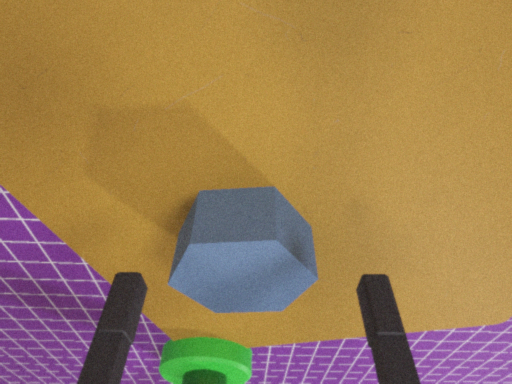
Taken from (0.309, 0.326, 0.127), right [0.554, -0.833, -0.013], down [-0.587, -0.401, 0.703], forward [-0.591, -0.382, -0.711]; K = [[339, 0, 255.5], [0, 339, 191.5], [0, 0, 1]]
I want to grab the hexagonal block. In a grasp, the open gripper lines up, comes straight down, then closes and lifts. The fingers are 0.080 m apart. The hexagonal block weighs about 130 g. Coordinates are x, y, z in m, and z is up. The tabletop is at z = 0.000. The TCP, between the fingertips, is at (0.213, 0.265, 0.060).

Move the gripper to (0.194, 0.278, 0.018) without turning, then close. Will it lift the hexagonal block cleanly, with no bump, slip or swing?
No
